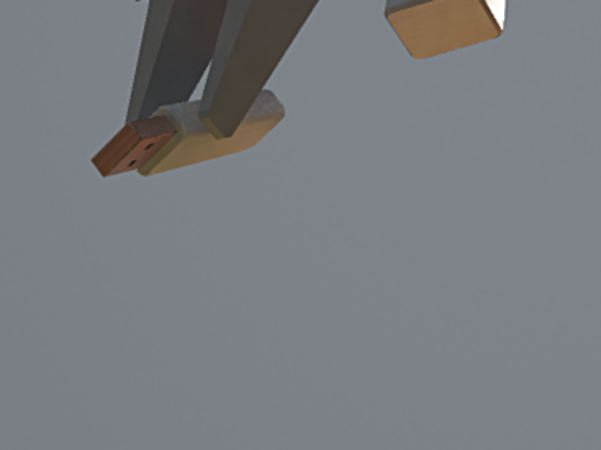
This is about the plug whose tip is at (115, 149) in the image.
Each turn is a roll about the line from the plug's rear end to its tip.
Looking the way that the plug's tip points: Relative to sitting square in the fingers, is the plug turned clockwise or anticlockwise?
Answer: Clockwise
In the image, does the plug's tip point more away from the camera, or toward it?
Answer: Toward
